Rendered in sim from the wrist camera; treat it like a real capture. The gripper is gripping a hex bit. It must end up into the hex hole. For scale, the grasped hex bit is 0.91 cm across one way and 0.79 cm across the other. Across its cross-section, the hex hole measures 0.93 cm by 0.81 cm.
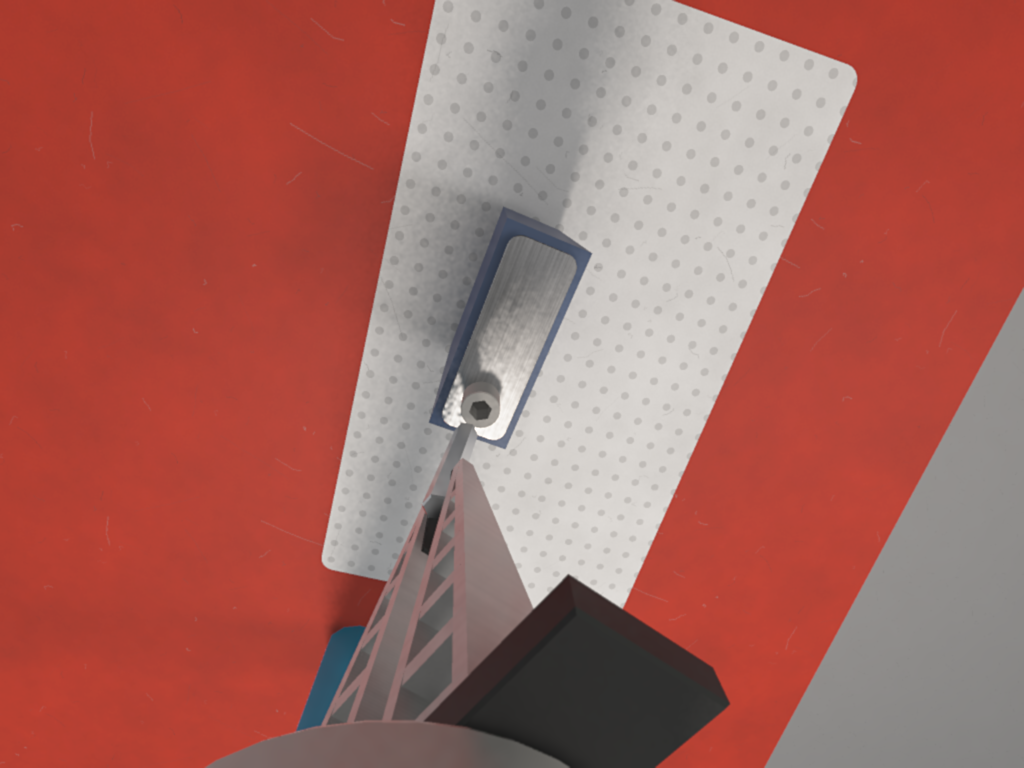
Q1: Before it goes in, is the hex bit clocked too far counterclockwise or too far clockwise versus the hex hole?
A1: clockwise
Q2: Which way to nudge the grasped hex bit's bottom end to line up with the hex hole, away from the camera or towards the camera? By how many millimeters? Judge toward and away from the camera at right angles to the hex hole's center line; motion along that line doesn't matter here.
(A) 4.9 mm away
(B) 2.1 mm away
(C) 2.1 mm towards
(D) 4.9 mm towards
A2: D
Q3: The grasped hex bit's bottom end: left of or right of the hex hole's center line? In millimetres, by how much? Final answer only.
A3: 4.6 mm left
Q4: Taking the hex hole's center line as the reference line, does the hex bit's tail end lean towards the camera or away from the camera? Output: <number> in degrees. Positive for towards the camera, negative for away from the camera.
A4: 1
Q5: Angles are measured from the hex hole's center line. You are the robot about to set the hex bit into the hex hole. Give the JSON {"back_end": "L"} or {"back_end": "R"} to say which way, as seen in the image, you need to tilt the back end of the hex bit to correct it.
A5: {"back_end": "R"}
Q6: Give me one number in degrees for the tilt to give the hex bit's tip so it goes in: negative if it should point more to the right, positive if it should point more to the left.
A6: +6°
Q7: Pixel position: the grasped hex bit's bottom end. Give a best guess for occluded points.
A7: (466, 432)
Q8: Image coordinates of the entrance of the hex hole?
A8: (480, 410)
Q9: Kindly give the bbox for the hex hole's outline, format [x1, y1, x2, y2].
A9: [469, 400, 491, 420]
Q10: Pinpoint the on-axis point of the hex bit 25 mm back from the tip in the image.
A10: (455, 461)
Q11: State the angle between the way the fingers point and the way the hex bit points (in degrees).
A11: 7
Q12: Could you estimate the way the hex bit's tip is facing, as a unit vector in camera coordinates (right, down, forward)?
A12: [0.07, -0.31, 0.95]
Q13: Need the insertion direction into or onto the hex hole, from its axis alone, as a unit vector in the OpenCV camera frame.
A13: [-0.03, -0.34, 0.94]
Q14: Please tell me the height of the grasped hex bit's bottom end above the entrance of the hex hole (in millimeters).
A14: 10.6
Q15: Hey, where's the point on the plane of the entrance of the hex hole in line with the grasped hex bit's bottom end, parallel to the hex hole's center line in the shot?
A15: (467, 420)
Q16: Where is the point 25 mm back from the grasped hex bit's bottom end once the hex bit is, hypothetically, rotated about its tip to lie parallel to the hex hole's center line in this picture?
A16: (462, 464)
